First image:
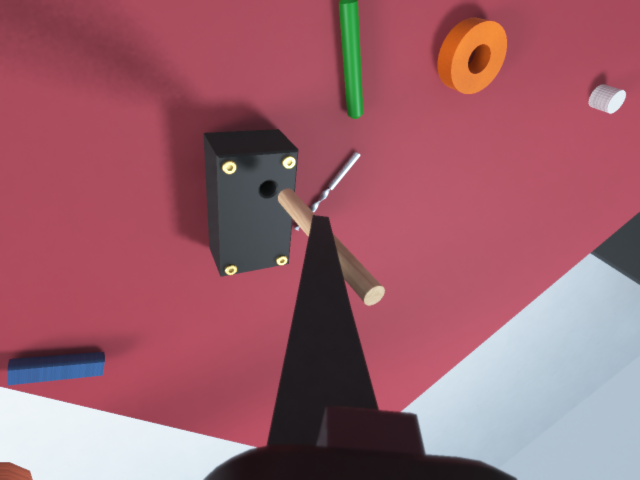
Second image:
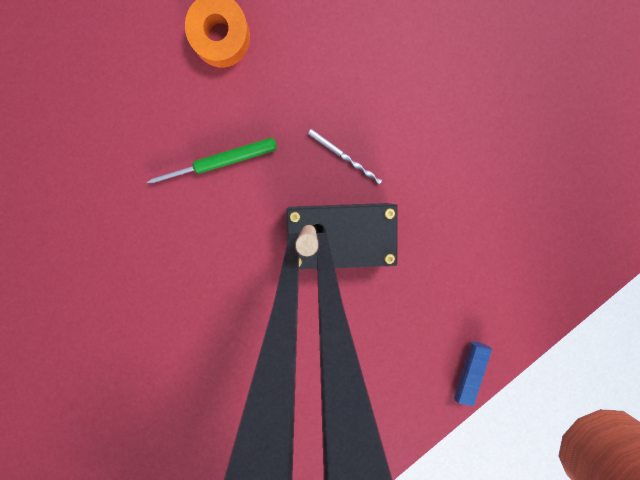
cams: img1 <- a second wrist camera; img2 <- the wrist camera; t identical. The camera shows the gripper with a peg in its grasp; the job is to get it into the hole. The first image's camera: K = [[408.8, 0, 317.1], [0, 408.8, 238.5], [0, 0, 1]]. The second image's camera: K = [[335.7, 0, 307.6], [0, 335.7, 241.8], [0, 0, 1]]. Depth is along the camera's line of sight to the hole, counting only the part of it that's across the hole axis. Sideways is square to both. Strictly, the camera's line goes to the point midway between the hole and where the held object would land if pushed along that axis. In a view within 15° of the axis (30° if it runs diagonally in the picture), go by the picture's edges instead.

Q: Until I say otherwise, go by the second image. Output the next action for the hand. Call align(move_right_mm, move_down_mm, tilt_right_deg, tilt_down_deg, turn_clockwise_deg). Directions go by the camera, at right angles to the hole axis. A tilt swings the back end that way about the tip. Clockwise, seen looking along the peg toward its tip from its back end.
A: align(5.9, 1.7, 1, 3, 0)
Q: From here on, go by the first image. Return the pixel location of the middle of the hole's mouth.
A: (268, 189)
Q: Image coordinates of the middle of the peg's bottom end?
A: (286, 196)
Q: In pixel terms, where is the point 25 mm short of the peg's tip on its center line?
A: (310, 223)
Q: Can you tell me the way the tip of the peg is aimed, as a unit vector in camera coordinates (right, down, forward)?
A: [-0.46, -0.53, 0.71]
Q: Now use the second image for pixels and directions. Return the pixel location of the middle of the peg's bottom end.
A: (308, 232)
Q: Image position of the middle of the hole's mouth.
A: (317, 231)
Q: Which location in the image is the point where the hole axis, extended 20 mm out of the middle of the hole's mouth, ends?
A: (318, 235)
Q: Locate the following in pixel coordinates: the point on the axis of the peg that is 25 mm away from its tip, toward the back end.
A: (308, 235)
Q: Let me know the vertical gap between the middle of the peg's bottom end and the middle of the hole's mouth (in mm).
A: 19.2
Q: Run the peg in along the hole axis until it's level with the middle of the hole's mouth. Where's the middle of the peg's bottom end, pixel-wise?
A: (308, 228)
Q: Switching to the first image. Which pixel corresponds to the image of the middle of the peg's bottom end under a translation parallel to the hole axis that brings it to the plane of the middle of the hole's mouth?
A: (272, 178)
